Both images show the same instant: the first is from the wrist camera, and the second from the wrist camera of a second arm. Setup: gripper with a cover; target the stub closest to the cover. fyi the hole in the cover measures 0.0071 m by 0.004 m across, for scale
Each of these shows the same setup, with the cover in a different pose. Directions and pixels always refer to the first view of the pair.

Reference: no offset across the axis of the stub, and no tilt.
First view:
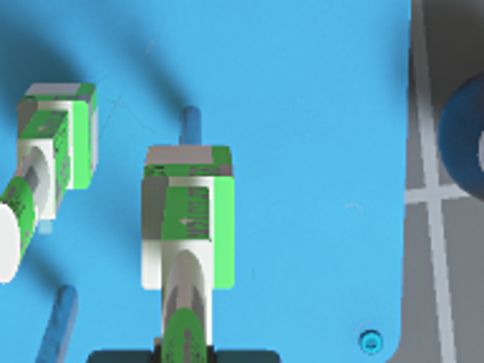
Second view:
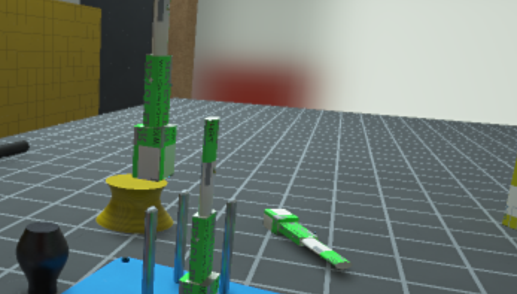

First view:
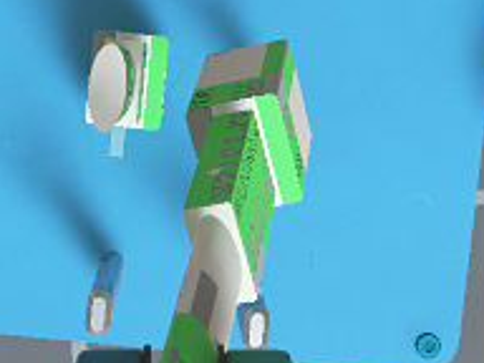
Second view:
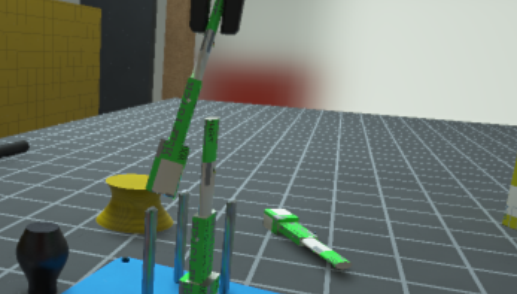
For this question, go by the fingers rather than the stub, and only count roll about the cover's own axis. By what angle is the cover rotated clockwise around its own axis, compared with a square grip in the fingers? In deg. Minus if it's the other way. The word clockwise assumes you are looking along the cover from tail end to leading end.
-14.9
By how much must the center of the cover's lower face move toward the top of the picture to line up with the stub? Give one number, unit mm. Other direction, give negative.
-0.6
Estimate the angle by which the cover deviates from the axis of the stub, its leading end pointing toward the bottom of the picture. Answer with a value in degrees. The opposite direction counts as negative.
-20.2
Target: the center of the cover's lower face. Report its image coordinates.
[258, 96]
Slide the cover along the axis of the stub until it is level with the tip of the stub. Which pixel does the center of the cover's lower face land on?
[256, 95]

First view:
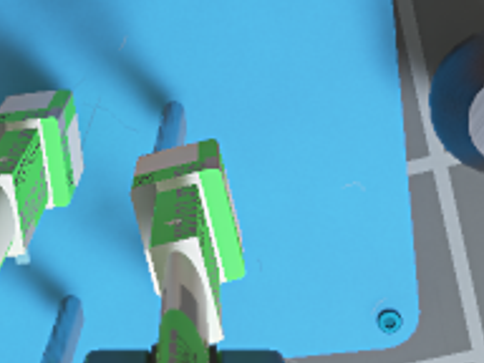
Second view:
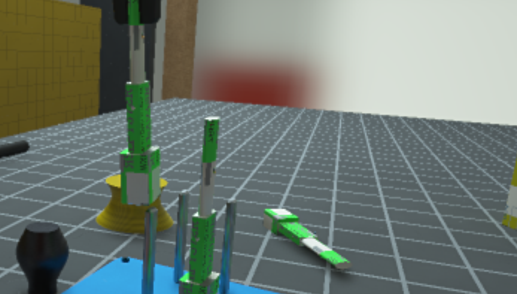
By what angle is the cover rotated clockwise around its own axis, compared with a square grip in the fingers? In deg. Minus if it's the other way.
-14.0
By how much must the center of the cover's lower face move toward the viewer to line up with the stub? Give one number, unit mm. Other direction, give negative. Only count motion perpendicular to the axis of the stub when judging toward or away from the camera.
-1.6
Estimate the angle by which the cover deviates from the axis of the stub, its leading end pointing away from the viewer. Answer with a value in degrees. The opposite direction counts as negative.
4.5
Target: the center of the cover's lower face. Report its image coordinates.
[189, 196]
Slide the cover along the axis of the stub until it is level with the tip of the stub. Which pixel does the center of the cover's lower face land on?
[190, 190]

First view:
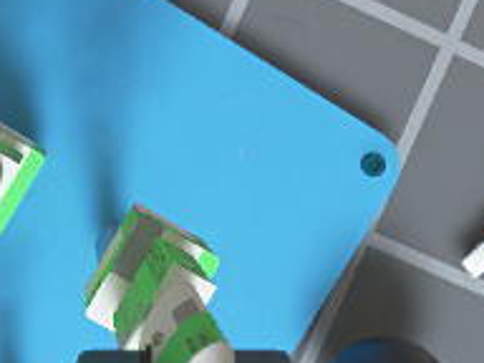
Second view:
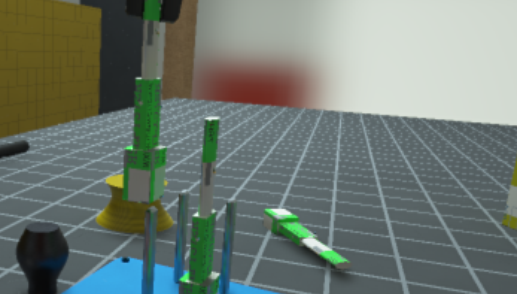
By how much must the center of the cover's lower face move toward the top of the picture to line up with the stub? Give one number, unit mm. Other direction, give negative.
-1.2
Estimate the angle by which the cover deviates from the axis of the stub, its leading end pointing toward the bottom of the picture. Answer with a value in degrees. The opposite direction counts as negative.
0.0
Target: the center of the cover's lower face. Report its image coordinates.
[144, 266]
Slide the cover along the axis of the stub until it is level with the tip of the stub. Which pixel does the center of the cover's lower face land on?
[143, 262]

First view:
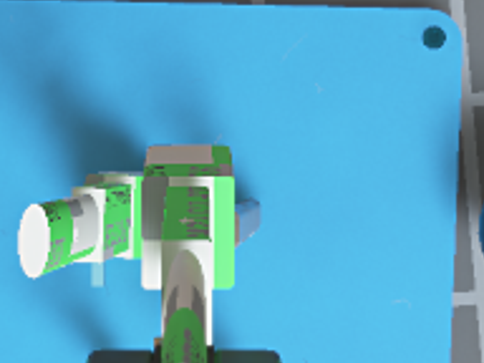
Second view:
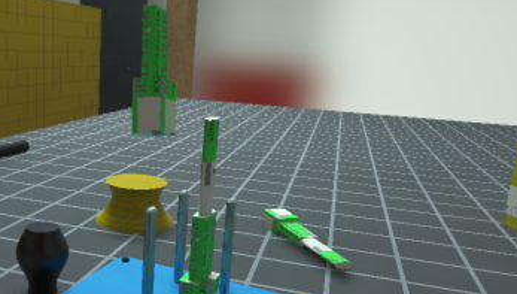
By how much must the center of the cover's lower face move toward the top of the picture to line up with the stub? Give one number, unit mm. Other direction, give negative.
-6.7
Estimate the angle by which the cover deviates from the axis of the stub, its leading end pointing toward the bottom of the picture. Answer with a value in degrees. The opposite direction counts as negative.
-10.9
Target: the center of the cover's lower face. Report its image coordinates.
[189, 196]
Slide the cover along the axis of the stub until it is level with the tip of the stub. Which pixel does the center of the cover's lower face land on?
[213, 188]

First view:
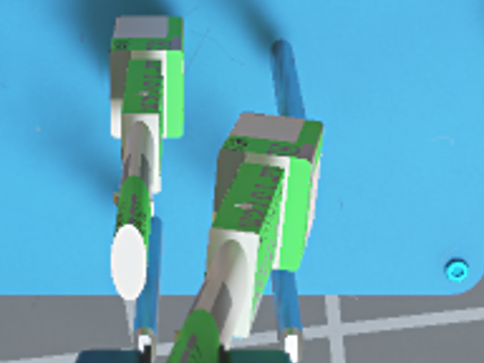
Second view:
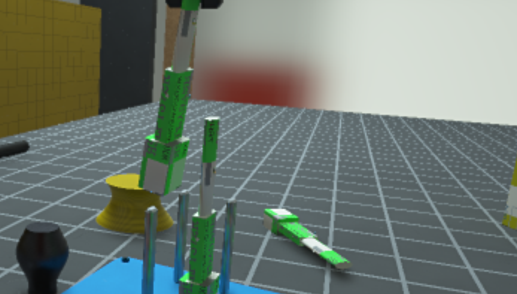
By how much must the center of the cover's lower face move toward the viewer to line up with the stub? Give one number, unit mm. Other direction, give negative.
-1.5
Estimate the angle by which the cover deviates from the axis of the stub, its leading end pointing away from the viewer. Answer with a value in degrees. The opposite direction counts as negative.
7.4
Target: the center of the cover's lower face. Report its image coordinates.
[277, 167]
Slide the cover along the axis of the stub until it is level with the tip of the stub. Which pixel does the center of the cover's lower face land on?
[273, 142]
